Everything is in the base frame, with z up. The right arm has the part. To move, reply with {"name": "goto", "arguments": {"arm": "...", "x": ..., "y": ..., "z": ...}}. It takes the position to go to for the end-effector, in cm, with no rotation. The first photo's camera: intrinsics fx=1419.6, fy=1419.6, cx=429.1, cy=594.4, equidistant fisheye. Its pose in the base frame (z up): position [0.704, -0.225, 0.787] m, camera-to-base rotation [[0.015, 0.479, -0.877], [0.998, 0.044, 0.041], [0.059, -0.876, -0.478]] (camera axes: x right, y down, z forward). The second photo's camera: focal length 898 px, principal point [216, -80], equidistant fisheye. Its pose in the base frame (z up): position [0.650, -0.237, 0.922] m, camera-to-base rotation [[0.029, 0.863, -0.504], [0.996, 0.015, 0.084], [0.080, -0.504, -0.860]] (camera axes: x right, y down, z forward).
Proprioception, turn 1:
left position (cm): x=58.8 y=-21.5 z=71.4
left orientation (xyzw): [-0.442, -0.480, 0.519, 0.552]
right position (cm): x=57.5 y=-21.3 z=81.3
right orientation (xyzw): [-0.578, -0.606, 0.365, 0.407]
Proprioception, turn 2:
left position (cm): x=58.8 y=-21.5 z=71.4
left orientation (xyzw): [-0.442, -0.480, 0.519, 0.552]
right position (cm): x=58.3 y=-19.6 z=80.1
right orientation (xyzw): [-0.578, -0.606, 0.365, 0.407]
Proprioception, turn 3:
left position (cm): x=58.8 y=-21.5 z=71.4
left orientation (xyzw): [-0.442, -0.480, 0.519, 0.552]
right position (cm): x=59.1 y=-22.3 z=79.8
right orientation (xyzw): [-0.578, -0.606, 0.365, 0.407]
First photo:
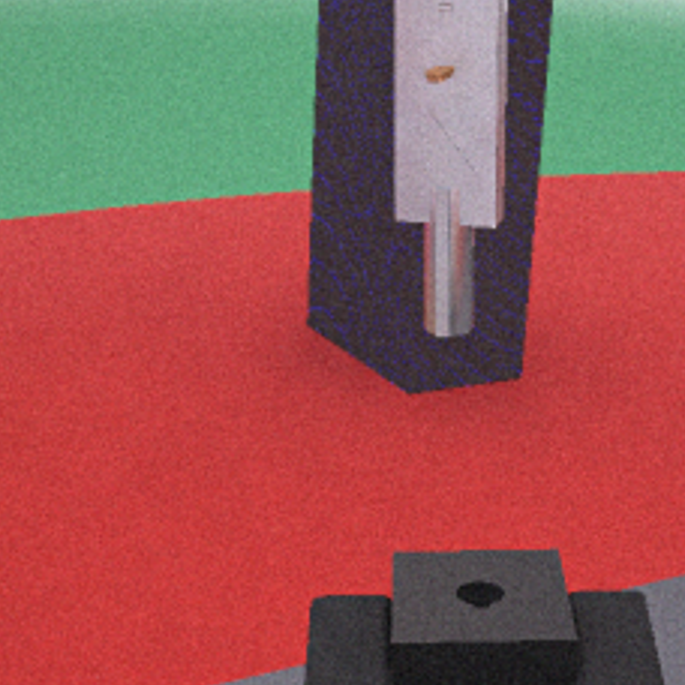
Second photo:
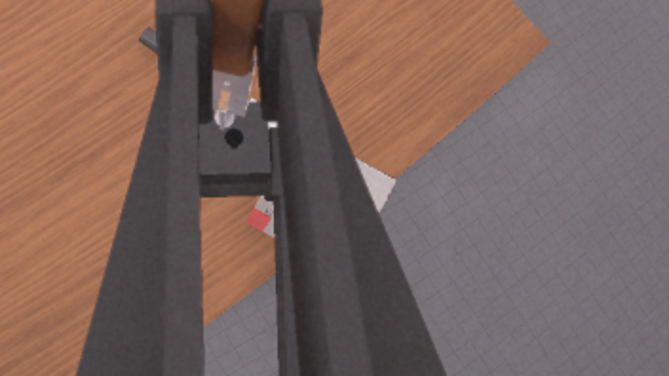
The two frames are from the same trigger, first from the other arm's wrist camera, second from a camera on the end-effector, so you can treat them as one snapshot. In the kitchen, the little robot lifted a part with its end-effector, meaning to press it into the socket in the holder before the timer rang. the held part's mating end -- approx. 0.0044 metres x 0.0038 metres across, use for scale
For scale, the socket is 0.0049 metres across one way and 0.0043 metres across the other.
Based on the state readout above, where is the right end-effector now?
x=59.1 y=-22.3 z=79.8

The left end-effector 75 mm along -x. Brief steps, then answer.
Now at x=58.8 y=-21.5 z=71.4
Move by x=-7.5 y=0.0 z=0.0
x: 58.8 - 7.5 = 51.3
y: -21.5 + 0.0 = -21.5
z: 71.4 + 0.0 = 71.4
Final answer: {"name": "goto", "arguments": {"arm": "left", "x": 51.3, "y": -21.5, "z": 71.4}}

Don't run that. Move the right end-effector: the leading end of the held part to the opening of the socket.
{"name": "goto", "arguments": {"arm": "right", "x": 58.7, "y": -21.8, "z": 77.2}}
